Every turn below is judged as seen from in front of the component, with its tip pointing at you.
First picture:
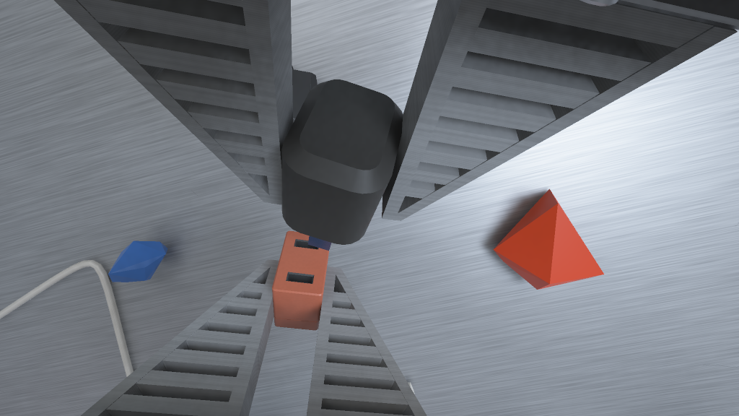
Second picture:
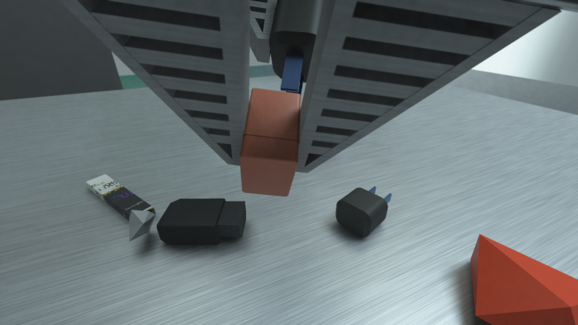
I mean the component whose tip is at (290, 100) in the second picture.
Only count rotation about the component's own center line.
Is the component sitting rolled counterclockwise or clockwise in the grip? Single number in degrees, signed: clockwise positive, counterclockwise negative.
-9
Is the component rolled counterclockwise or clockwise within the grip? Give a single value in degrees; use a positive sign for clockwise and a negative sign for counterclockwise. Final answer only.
-9
